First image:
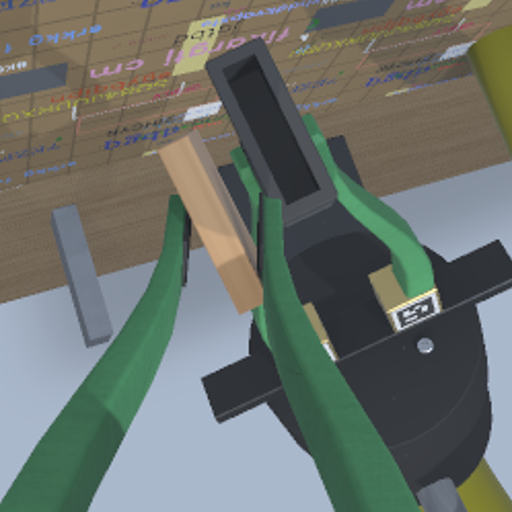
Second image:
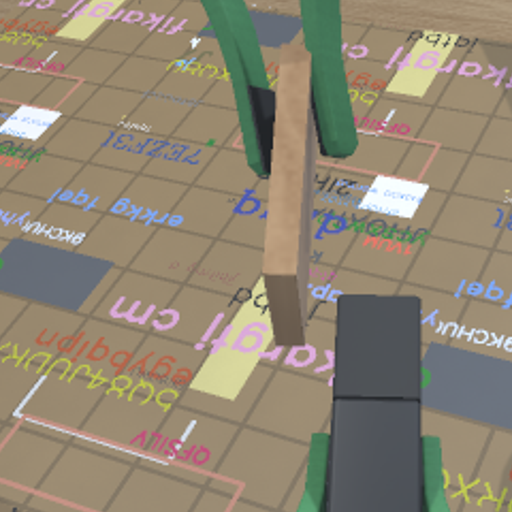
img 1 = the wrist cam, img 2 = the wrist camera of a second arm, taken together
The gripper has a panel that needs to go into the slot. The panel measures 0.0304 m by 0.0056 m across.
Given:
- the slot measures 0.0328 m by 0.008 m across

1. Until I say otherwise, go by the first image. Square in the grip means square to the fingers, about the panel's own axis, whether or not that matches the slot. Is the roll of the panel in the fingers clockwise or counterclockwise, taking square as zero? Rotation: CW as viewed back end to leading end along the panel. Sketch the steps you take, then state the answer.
Across its leading end, its midline runs from [205, 204] to [228, 192]
Square in the fingers, that would run from [203, 197] to [230, 199]
So it's rolled about 29° counterclockwise
Answer: counterclockwise
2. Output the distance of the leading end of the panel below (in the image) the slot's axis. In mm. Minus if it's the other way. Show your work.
Leading end at [216, 198], slot at [270, 128]
Gap along the axis ≈ 2.6 mm
Pushed straight in, it lands at [218, 199]
Its miss has a component of 69.9 px down in the image
Scale that way ≈ 4.63 px/mm
Offset = 69.9 / 4.63 = 15.1 mm
Answer: 15.1
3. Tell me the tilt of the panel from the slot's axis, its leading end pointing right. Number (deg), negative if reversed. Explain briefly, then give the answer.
Leading end at [216, 198]
30 mm back along its center line: [214, 214]
If it were straight, that would be at [202, 190]
The difference has a component of 12.4 px right
At about 5.51 px/mm, that's 12.4 / 5.51 = 2.3 mm
Its back end leans asin(2.3 / 30) = 4° that way, so its leading end points left
Answer: -4
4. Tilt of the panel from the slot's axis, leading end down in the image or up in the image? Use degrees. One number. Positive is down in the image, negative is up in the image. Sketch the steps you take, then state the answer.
Leading end at [216, 198]
30 mm back along its center line: [214, 214]
If it were straight, that would be at [202, 190]
The difference has a component of 23.7 px down in the image
At about 5.52 px/mm, that's 23.7 / 5.52 = 4.3 mm
Its back end leans asin(4.3 / 30) = 8° that way, so its leading end points up in the image
Answer: -8
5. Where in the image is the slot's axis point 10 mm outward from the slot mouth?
[268, 122]
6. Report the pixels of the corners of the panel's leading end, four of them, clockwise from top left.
[172, 140], [196, 128], [260, 256], [237, 268]
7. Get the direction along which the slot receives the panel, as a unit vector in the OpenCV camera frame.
[0.09, 0.10, 0.99]
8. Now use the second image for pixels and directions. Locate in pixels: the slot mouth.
[377, 354]
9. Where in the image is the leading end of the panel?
[285, 313]
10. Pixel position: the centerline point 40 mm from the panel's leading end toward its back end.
[298, 125]
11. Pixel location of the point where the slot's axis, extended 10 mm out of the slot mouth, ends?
[379, 309]
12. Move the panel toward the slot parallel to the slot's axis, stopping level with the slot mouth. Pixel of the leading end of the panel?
[284, 326]
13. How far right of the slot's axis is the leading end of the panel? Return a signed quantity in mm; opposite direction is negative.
-17.1
